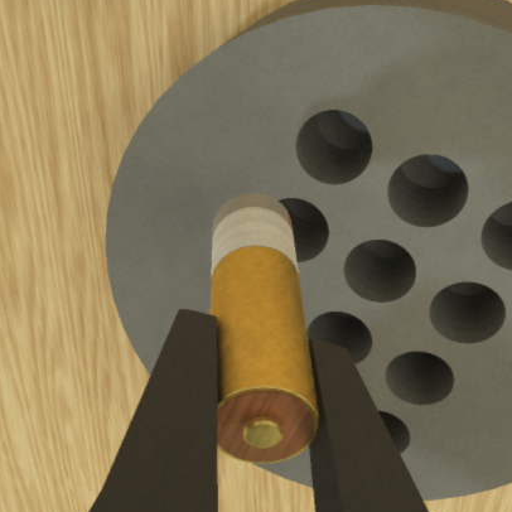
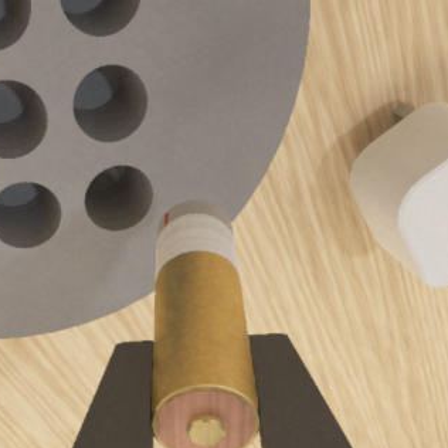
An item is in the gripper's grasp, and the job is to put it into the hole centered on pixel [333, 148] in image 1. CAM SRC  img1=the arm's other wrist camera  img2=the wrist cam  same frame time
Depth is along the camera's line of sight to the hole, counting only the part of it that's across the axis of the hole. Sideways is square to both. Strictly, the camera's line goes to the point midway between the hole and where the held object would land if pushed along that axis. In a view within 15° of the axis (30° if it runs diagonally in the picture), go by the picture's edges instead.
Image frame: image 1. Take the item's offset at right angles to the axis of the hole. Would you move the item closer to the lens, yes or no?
Yes
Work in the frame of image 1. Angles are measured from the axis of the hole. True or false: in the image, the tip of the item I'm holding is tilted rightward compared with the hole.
False
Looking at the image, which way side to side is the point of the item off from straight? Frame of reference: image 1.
Left
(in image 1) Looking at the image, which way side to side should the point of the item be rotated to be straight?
Right
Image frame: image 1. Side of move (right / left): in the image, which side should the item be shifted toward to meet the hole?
Right
